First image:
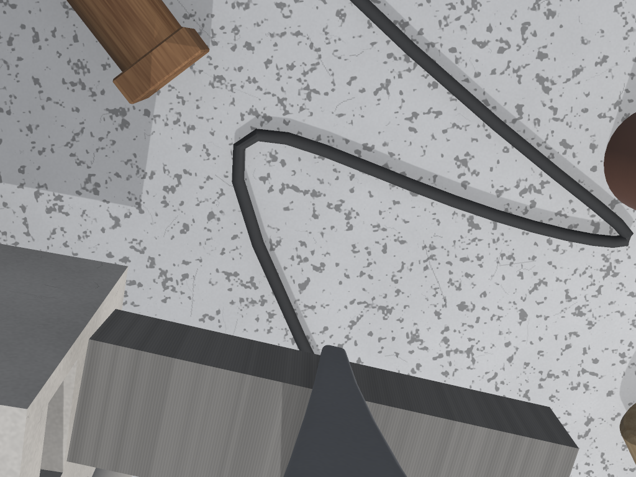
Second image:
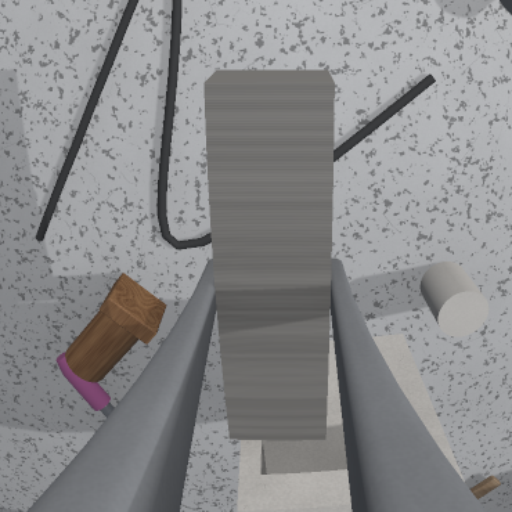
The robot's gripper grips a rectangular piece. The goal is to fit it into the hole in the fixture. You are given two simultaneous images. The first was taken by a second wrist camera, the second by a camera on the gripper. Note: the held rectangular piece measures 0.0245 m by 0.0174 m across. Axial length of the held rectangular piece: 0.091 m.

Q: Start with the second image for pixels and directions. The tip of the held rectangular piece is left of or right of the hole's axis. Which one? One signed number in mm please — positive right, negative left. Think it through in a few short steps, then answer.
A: Tip at [278, 417], hole at [309, 448]
Gap along the axis ≈ 3.1 mm
Pushed straight in, it lands at [278, 425]
Its miss has a component of 29.2 px left
Scale that way ≈ 3.82 px/mm
Offset = 29.2 / 3.82 = 7.6 mm
=> -7.6

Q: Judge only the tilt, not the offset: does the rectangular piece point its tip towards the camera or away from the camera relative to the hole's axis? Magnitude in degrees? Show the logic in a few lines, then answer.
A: If it were straight, the rectangular piece would be seen about 48° from end-on
It's seen about 45° from end-on
Its back end leans 48 - 45 = 3° towards the camera, so its tip points away from the camera
=> away, 3 degrees

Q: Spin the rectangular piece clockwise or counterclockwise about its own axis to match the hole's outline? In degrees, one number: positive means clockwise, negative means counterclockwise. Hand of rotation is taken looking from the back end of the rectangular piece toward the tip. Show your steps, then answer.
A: Across its tip, its midline runs from [232, 416] to [324, 417]
Matched to the hole, that would run from [232, 417] to [324, 416]
So it's rolled about 2° clockwise
=> -2

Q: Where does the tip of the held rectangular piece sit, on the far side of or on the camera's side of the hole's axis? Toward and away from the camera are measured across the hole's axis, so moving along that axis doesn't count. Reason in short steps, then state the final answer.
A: The second image: tip at [278, 417], hole at [309, 448]
The first image: tip at [92, 381], hole at [56, 440]
Let g be the gap along the axis, d the offset away from the second image's camera, and s the offset to the right in the second image
s ≈ -7.6 mm
In the second image it looks 8.9 mm out along the axis: 0.7 g + 0.71 d + 0.03 s = 8.9
In the first image it looks 3.8 mm out along the axis: 0.98 g + 0.16 d + 0.1 s = 3.8
Solving: g = 3.0 mm, d = 9.9 mm
=> far side
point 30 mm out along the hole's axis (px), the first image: [219, 465]
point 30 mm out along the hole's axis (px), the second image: [305, 358]
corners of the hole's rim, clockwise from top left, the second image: [261, 428], [353, 422], [362, 467], [260, 474]
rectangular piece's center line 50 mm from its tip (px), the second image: [273, 259]
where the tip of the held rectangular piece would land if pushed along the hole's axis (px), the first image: [75, 379]

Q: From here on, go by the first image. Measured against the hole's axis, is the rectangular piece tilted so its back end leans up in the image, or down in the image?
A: down
